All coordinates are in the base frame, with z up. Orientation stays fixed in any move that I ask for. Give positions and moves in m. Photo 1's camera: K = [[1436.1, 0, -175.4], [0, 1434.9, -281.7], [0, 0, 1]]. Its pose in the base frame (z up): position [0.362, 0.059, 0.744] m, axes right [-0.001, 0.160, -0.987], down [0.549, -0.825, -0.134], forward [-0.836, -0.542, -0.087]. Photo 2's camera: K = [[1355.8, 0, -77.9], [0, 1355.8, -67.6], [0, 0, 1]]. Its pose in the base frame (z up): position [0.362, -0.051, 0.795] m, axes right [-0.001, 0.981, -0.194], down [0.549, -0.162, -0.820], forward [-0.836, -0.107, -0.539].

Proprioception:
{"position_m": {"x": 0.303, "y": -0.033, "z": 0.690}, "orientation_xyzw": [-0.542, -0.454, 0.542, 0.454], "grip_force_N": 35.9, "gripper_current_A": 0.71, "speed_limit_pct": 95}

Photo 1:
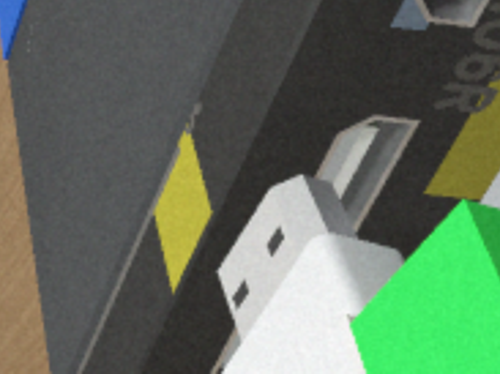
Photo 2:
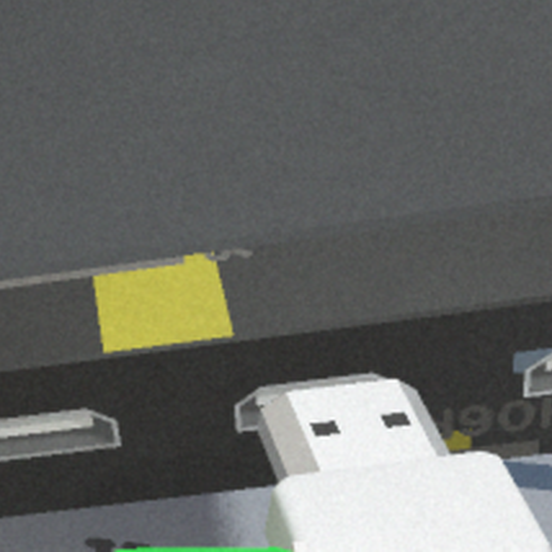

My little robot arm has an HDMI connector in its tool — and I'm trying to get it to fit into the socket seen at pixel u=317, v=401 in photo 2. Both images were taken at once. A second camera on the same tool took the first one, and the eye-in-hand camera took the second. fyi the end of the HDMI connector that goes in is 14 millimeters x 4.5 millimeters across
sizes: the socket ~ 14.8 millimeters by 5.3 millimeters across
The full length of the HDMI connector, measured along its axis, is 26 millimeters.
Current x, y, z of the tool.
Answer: {"x": 0.303, "y": -0.033, "z": 0.690}
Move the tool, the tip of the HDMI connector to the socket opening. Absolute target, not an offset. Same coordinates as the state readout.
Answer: {"x": 0.296, "y": -0.033, "z": 0.680}
